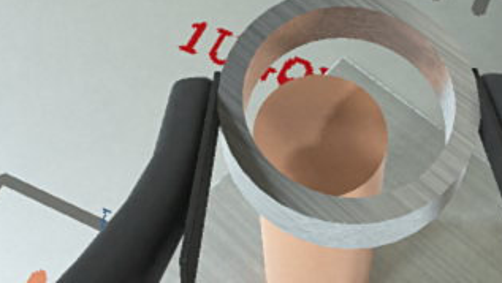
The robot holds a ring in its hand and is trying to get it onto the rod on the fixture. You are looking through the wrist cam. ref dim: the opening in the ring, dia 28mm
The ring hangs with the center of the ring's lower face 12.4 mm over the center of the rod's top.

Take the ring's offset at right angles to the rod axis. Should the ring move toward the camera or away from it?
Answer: away

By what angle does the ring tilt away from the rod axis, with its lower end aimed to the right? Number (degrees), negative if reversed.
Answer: -1.5
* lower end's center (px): (345, 123)
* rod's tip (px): (320, 132)
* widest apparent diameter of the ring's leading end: 250 px
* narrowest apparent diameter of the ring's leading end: 227 px
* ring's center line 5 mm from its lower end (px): (347, 106)
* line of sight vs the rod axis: 28.1°
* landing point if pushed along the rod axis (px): (342, 164)
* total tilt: 2.1°
